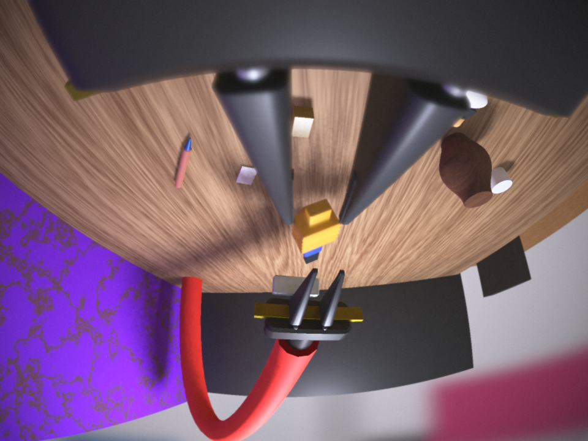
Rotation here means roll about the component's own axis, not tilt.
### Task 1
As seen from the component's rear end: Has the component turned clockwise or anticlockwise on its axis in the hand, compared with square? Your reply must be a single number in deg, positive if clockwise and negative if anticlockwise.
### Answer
-23
